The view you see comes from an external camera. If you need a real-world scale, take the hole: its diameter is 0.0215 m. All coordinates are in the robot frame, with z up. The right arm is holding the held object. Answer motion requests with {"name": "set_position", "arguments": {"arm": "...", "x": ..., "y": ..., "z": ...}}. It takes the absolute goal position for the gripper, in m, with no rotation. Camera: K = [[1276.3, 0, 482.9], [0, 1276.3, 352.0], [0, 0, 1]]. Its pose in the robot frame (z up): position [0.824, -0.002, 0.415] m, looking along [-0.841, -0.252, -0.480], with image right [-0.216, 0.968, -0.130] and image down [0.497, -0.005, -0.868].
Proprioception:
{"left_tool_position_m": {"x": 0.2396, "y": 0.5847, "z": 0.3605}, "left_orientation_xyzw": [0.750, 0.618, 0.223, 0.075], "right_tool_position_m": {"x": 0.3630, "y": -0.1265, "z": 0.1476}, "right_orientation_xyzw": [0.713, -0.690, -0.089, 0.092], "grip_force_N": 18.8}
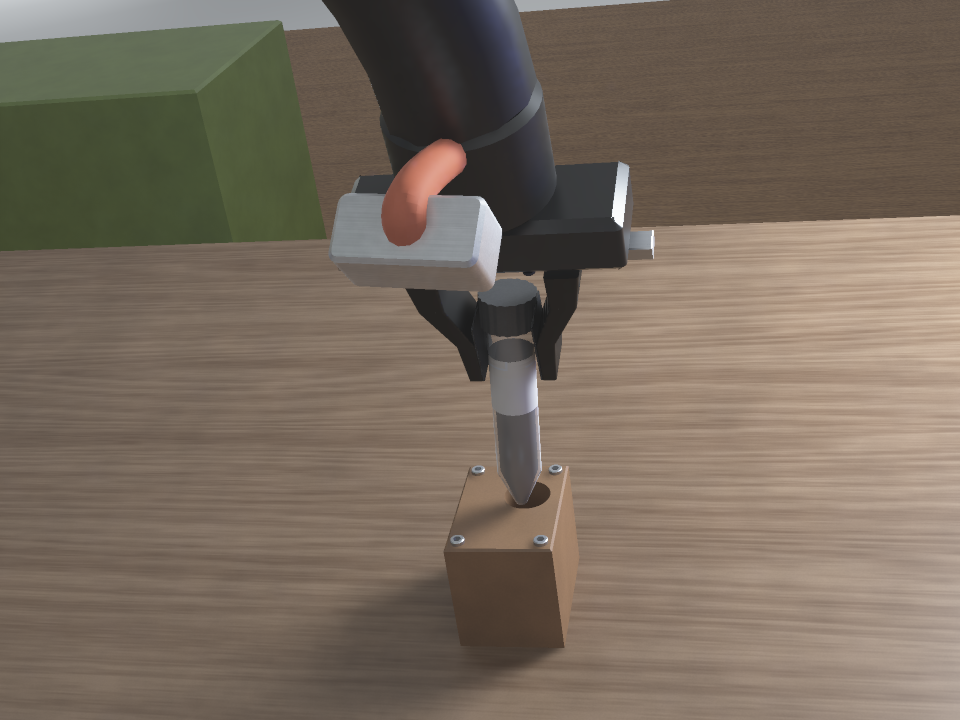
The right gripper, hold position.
{"name": "set_position", "arguments": {"arm": "right", "x": 0.3630, "y": -0.1265, "z": 0.1476}}

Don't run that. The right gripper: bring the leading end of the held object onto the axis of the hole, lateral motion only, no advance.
{"name": "set_position", "arguments": {"arm": "right", "x": 0.3572, "y": -0.1249, "z": 0.1476}}
